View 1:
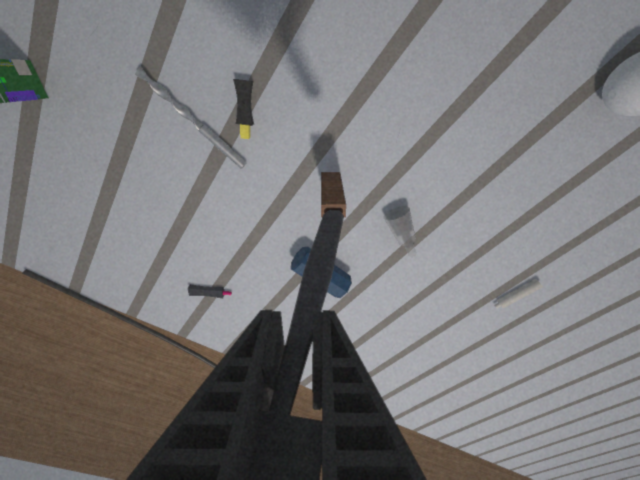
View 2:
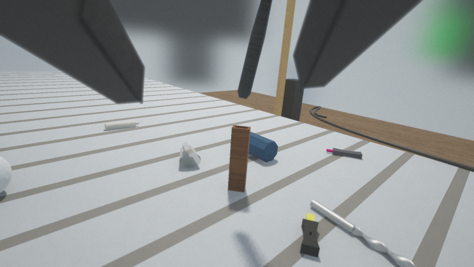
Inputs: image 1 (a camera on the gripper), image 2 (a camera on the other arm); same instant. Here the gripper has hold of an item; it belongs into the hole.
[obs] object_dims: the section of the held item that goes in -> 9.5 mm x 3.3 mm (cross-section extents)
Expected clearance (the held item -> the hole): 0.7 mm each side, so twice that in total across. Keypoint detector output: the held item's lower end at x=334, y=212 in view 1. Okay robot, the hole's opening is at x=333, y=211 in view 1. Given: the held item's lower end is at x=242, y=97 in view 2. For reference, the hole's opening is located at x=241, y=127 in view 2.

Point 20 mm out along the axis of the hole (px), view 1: x=335, y=229
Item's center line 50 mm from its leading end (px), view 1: x=313, y=288
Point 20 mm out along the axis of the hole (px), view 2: x=243, y=102
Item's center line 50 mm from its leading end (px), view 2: x=261, y=22
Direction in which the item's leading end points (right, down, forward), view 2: [-0.23, 0.92, 0.32]
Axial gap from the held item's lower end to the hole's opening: 25.3 mm
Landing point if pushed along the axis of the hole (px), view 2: x=240, y=131
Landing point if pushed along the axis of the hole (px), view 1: x=332, y=190
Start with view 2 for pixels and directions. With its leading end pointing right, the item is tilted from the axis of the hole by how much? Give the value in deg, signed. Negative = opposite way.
-10
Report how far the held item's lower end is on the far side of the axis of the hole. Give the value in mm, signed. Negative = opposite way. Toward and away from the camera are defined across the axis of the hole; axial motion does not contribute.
-12.1
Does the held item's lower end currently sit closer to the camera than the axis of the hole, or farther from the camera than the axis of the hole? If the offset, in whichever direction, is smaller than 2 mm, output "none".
Closer
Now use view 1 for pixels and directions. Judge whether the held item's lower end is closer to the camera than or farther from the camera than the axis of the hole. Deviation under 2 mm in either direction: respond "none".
Closer
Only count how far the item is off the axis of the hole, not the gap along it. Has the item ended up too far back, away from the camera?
No
